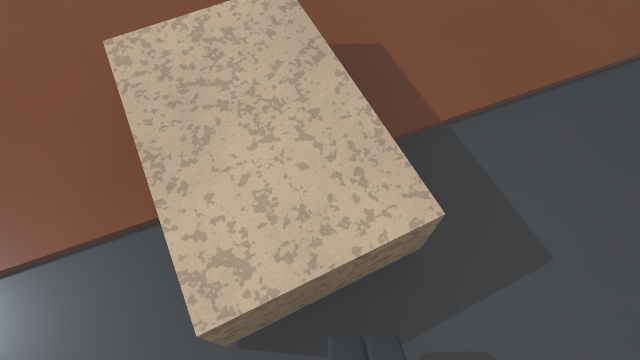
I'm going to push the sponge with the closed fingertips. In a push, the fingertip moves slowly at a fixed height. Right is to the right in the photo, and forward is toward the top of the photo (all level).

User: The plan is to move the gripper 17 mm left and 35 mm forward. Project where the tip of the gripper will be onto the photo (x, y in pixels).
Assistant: [298, 219]

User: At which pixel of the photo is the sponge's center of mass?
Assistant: [258, 142]

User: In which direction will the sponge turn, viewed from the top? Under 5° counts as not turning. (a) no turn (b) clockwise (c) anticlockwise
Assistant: a
